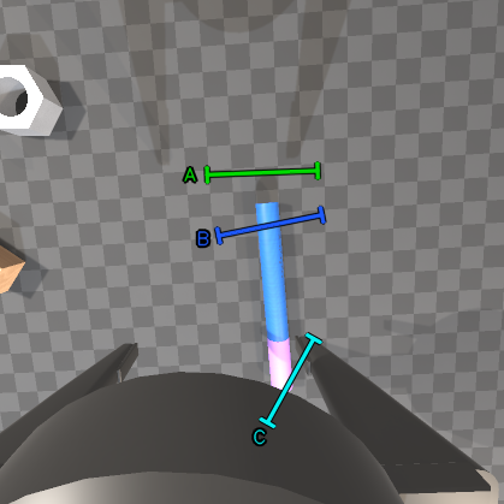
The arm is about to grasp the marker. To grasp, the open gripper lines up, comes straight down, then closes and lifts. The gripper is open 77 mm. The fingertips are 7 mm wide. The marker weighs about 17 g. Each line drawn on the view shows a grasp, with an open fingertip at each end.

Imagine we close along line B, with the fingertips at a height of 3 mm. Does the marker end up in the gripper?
Yes.
